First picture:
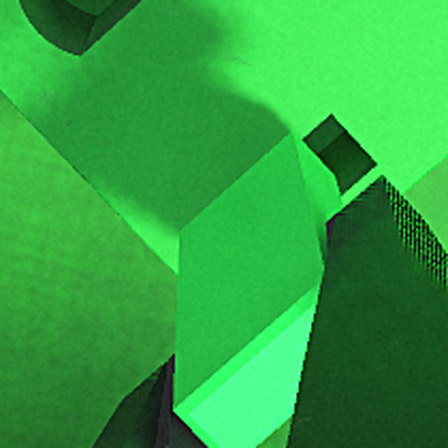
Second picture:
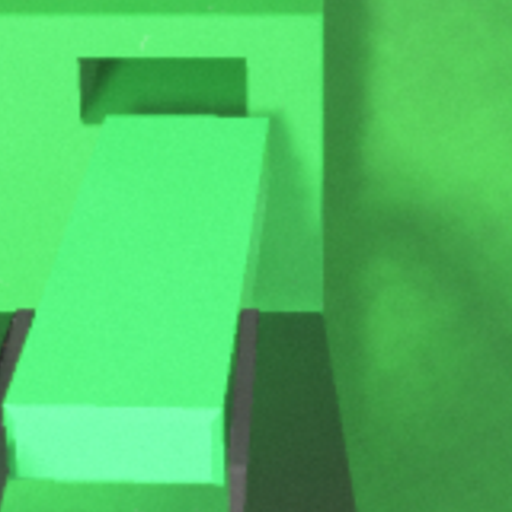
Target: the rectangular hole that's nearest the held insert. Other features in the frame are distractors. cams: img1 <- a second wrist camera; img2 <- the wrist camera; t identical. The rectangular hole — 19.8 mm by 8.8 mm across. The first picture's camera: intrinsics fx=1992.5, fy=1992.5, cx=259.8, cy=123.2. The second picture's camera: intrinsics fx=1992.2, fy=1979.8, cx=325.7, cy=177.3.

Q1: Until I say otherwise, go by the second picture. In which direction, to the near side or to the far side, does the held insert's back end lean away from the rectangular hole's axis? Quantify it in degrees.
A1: Far side, 1°
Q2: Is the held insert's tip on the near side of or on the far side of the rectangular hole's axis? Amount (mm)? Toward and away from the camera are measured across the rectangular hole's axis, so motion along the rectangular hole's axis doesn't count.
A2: Far side, 3 mm
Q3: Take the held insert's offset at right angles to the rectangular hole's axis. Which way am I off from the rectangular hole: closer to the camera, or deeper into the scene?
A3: Deeper into the scene.
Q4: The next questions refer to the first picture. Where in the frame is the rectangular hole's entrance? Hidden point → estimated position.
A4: x=295, y=190
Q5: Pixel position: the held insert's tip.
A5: x=256, y=201
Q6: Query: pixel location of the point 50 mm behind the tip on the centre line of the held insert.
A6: x=271, y=324
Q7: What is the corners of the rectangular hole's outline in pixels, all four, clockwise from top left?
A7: x=213, y=216, x=331, y=113, x=378, y=164, x=260, y=266
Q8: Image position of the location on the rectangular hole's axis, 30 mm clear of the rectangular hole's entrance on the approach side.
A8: x=302, y=260
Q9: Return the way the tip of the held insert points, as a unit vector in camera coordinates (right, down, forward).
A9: [-0.03, -0.20, 0.98]
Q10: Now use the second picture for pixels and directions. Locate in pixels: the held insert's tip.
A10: x=189, y=143
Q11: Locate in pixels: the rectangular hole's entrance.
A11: x=163, y=91
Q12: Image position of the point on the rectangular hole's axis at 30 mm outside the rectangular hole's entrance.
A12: x=141, y=198
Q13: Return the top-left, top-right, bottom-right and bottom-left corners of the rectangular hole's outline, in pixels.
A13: x=77, y=56, x=247, y=56, x=248, y=125, x=81, y=125
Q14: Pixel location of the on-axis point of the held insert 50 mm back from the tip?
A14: x=135, y=359
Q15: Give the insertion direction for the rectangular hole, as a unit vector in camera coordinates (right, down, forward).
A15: [0.00, -0.41, 0.91]
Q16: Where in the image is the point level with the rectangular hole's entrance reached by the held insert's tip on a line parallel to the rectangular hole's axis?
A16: x=192, y=120
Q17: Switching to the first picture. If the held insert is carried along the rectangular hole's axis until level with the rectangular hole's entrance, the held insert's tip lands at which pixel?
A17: x=256, y=186
